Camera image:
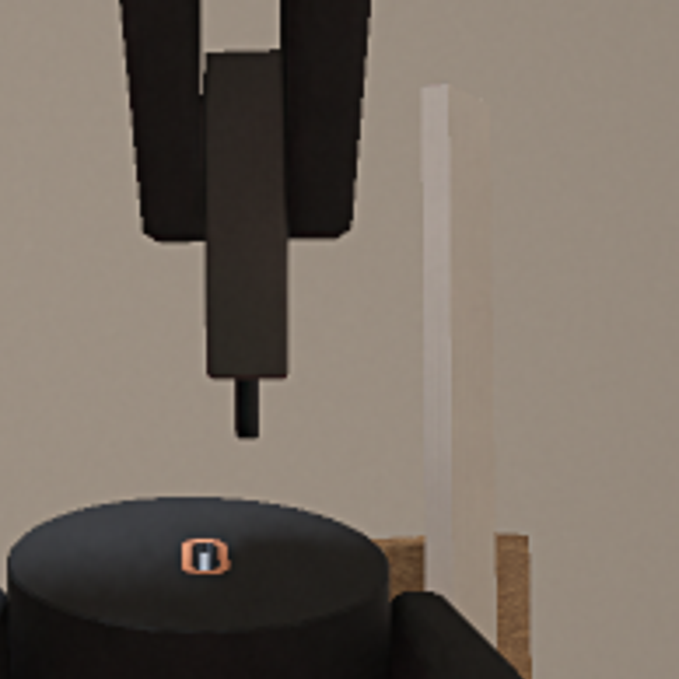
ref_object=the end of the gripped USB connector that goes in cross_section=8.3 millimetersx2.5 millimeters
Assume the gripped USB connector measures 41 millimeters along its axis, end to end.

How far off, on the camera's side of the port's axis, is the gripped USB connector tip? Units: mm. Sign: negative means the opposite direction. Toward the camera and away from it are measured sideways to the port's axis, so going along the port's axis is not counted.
-3
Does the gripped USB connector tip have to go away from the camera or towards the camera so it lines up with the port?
Towards
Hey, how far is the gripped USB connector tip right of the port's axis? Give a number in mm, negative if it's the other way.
5
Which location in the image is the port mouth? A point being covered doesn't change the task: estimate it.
(204, 556)
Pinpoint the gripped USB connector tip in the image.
(246, 430)
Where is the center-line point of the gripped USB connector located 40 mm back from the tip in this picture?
(242, 59)
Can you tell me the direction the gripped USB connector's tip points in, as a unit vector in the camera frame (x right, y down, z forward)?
[0.03, 0.99, 0.12]
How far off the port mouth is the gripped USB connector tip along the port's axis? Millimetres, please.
13 mm
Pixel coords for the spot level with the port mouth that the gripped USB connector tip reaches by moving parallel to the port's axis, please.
(248, 546)
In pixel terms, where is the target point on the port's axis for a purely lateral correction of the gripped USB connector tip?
(202, 438)
